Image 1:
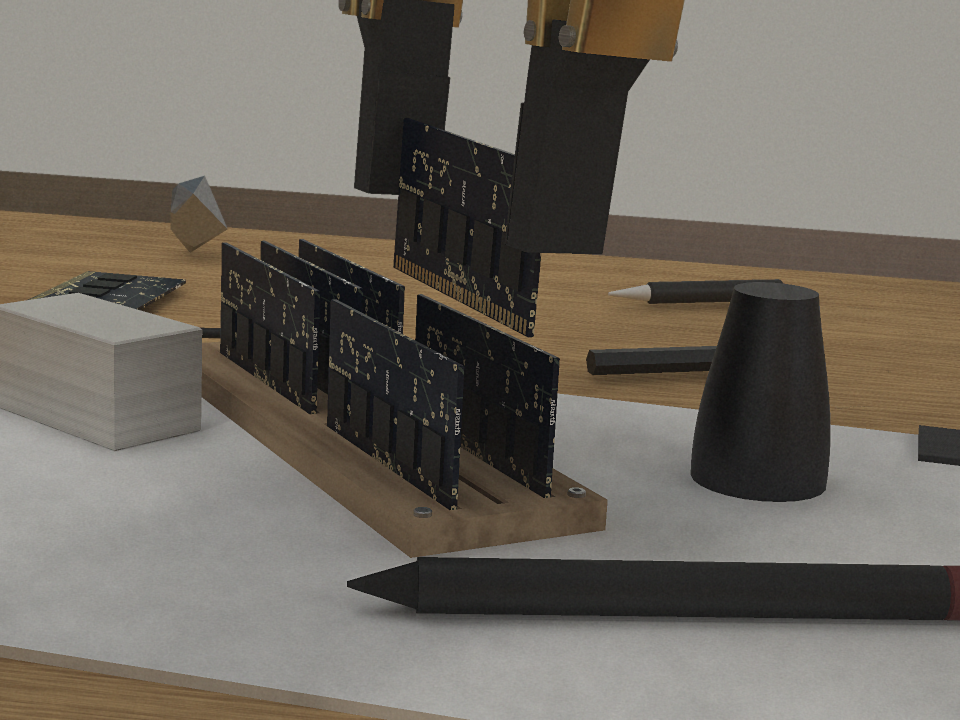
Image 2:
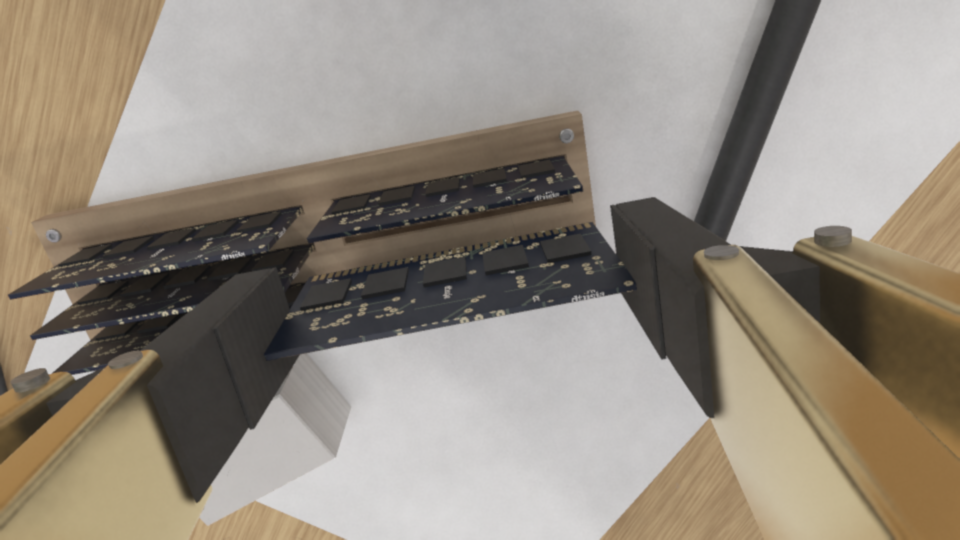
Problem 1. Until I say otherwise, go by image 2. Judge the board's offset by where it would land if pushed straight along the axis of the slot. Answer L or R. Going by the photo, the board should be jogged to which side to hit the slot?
R

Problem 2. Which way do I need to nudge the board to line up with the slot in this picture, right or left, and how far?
Right, 1.0 mm

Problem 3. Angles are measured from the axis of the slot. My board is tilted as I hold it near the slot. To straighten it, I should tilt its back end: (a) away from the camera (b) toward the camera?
a

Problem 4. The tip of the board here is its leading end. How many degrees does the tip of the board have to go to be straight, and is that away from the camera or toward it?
2°, toward the camera

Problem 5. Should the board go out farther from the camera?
Yes

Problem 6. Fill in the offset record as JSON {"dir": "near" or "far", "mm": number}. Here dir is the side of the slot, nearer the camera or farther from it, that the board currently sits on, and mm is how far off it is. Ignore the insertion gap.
{"dir": "near", "mm": 4.9}

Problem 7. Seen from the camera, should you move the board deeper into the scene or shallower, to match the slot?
Deeper
